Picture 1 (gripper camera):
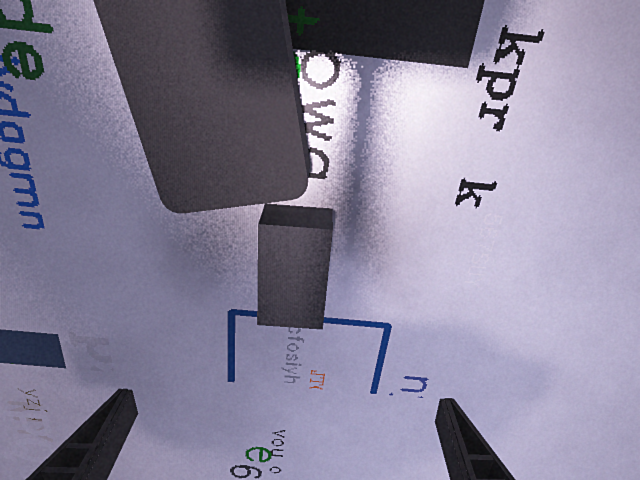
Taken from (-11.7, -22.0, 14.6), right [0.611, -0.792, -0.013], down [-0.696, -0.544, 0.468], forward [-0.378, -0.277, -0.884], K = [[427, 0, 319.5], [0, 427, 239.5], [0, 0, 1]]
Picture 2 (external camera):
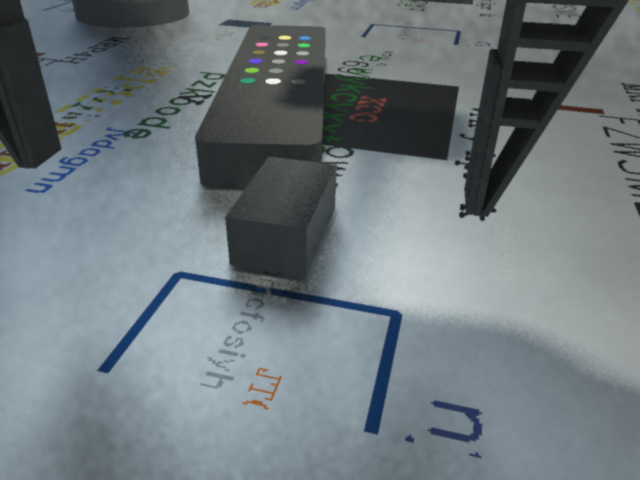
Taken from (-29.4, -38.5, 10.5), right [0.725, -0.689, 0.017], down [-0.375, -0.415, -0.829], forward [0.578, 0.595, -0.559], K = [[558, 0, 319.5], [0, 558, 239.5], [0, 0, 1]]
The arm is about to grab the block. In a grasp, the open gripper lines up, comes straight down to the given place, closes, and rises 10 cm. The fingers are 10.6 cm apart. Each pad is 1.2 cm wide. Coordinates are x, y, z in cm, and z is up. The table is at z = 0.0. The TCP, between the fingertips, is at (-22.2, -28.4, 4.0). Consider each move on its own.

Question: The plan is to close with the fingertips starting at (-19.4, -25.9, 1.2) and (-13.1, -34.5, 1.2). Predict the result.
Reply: A finger hits the block on the way in.

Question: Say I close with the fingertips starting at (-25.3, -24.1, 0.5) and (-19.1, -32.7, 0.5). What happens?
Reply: The fingers miss it, and close on air.

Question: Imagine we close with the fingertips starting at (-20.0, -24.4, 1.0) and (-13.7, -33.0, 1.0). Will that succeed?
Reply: Yes.
